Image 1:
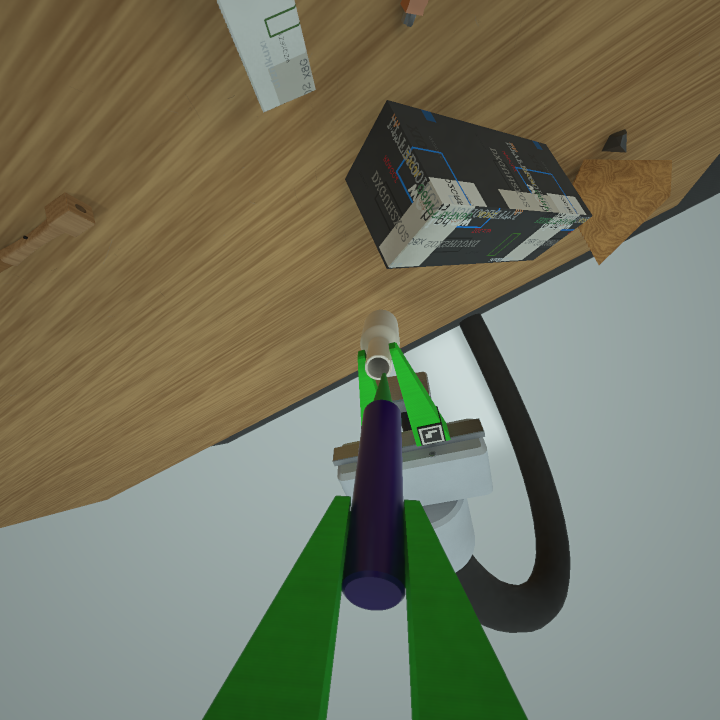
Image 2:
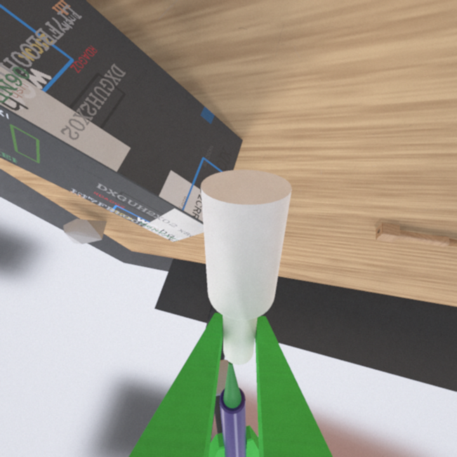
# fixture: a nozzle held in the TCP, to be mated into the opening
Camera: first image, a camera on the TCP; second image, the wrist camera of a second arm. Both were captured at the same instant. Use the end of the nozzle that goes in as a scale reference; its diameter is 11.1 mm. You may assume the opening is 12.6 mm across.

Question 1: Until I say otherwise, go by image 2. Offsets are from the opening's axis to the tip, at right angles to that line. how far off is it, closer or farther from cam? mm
farther, 2.5 mm
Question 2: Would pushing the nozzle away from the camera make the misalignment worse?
Yes
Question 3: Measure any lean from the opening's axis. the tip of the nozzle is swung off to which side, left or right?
left
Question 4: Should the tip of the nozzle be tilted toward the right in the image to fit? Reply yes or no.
yes
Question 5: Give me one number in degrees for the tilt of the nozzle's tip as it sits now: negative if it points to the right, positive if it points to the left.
+3°
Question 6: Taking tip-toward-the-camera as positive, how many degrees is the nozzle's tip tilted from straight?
-7 degrees
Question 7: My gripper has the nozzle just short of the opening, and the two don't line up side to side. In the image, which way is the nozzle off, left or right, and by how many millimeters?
Left, 4.1 mm
